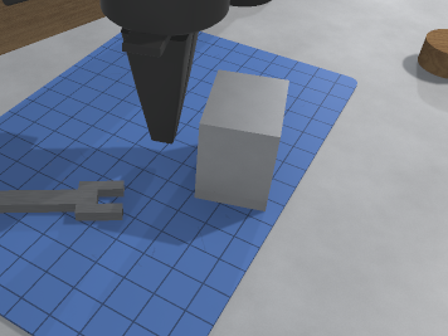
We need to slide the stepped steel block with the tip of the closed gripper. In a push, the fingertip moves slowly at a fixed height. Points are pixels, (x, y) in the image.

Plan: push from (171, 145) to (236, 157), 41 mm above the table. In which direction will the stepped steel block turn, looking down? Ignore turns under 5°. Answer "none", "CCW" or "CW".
CCW
